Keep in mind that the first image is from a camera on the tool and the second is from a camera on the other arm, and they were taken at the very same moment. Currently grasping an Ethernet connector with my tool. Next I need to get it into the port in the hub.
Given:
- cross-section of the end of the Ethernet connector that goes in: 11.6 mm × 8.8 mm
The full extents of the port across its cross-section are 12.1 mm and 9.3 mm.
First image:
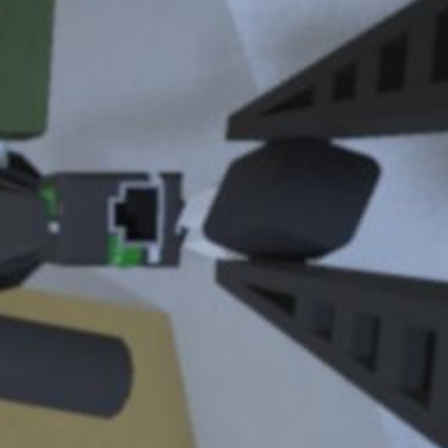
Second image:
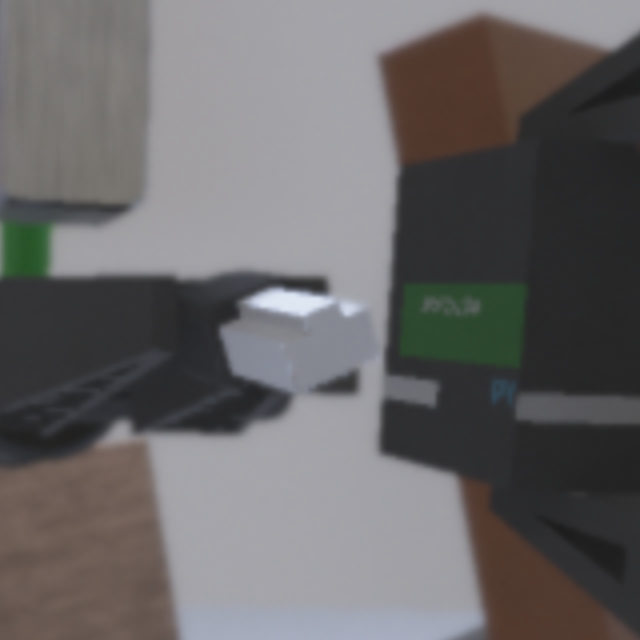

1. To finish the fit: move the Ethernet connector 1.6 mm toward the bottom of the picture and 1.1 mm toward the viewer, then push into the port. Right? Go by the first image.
No. That move goes the wrong way. Swing the Ethernet connector's tail end 8° toward the bottom of the picture and 5° away from the viewer, pivoting on its tip. Twist it 23° anticlockwise, as seen from its tail end. Move the Ethernet connector 1.6 mm toward the top of the picture and 1.1 mm toward the viewer. Then guide it straight in.
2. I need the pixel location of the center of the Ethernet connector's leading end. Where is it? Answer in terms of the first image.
(215, 223)
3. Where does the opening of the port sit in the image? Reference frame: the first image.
(141, 214)
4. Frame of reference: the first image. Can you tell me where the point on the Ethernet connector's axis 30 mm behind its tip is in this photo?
(311, 194)
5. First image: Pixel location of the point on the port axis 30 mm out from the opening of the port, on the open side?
(210, 213)
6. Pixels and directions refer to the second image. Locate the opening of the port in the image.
(474, 355)
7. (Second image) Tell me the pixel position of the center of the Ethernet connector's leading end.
(333, 350)
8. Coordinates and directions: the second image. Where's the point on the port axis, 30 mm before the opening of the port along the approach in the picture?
(318, 340)
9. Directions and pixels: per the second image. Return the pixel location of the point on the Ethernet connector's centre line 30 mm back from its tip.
(207, 320)
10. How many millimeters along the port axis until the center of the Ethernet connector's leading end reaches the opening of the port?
29.4 mm
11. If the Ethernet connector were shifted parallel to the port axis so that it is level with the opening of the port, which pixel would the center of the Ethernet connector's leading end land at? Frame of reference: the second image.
(490, 367)
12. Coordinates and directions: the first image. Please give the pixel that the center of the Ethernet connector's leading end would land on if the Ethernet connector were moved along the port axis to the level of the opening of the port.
(146, 222)
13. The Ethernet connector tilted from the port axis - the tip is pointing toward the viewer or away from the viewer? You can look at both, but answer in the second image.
Away
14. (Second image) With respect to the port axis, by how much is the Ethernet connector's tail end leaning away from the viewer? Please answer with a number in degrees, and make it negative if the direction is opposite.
-8
